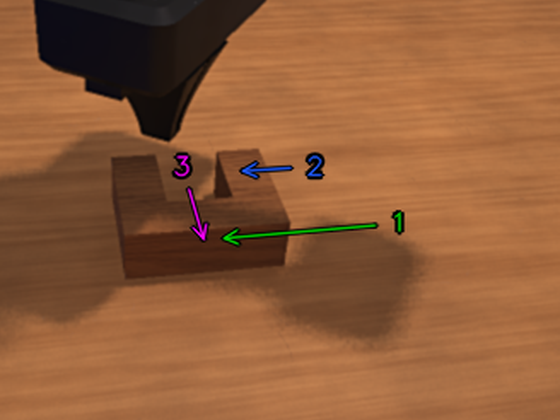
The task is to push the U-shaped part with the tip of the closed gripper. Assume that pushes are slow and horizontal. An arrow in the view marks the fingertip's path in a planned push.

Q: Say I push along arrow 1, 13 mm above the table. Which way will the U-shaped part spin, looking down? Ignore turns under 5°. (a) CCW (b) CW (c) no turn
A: b
